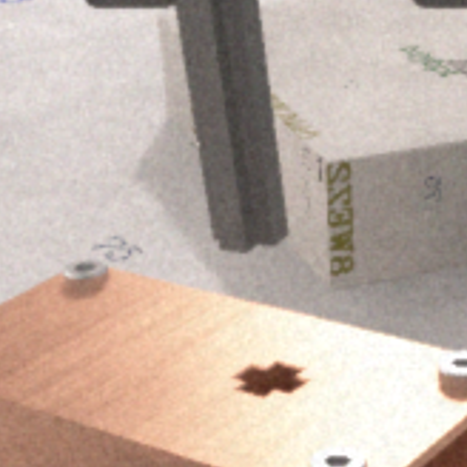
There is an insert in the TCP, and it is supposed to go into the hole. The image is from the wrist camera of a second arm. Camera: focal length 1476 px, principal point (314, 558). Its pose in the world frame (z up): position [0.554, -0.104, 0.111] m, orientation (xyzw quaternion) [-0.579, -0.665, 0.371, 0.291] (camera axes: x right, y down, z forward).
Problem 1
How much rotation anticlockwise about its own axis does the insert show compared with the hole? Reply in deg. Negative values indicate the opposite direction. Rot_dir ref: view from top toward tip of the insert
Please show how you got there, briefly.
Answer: Across its tip, its midline runs from (220, 233) to (281, 240)
Matched to the hole, that would run from (223, 231) to (279, 242)
So it's rolled about 7° anticlockwise
Final answer: 7
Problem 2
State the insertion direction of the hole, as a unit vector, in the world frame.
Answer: [0.00, 0.00, -1.00]
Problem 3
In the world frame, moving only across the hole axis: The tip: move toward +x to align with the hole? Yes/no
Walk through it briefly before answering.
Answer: Move to the right ≈ 1.3 mm, along [-0.22, 0.98, 0.00]
Move away from the viewer ≈ 4.5 mm, along [-0.98, -0.22, 0.00]
x: 1.3 × -0.22 + 4.5 × -0.98 = -4.7 mm
Final answer: no
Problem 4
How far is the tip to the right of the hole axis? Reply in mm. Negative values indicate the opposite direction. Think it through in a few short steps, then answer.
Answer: Tip at (250, 236), hole at (270, 378)
Gap along the axis ≈ 21.3 mm
Pushed straight in, it lands at (262, 395)
Its miss has a component of 9.7 px to the left
Scale that way ≈ 7.71 px/mm
Offset = 9.7 / 7.71 = 1.3 mm
Final answer: -1.3
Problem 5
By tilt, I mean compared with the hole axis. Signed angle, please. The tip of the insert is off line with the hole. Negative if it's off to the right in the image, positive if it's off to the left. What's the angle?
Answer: -4°
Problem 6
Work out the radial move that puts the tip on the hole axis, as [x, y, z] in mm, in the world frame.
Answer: [-4.6, 0.3, 0.0]
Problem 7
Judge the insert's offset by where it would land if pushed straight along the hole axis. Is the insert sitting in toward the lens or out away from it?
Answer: in
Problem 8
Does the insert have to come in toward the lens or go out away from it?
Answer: out
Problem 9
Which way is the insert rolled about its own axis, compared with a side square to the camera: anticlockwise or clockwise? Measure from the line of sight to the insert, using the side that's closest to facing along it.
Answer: clockwise
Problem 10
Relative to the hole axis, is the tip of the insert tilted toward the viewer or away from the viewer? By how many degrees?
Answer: away, 2°
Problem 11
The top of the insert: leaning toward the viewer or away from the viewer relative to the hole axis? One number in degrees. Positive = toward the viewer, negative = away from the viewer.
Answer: 2
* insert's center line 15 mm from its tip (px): (233, 115)
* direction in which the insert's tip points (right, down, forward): [0.11, 0.80, 0.59]
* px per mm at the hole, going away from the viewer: 3.5
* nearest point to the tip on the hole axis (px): (260, 222)
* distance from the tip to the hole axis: 4.6 mm
